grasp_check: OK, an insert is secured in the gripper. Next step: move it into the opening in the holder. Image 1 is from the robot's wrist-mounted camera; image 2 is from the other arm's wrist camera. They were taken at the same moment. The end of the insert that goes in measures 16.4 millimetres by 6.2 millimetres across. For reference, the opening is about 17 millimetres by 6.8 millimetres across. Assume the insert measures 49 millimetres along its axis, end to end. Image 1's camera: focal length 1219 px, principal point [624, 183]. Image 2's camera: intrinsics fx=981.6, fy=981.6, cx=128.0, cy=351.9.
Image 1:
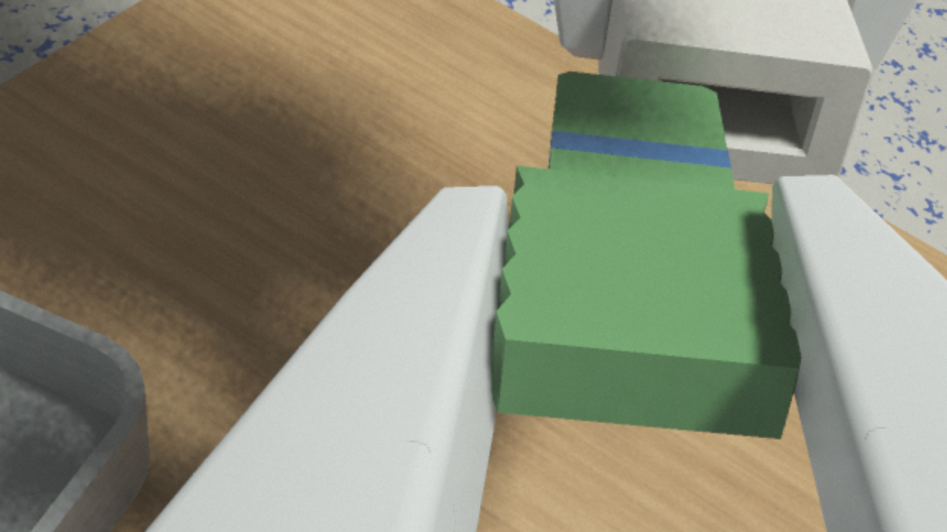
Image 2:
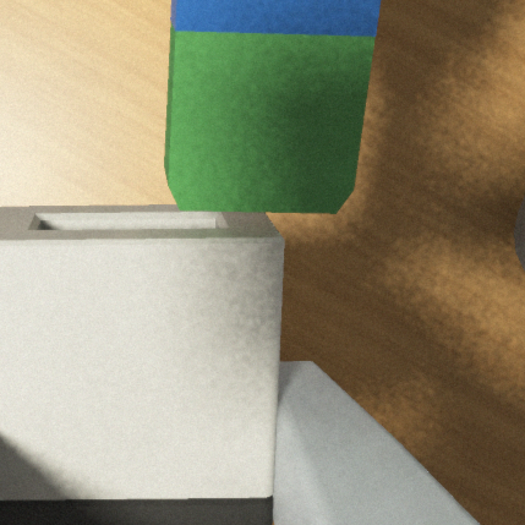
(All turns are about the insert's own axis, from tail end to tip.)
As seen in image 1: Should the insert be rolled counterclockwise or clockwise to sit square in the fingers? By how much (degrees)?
9° counterclockwise
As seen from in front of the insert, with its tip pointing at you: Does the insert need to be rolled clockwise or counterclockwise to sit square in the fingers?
clockwise
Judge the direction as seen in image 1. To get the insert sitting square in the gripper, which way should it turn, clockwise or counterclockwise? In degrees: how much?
9° counterclockwise
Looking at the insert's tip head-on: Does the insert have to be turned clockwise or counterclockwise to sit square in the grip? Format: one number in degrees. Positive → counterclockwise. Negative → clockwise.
-9
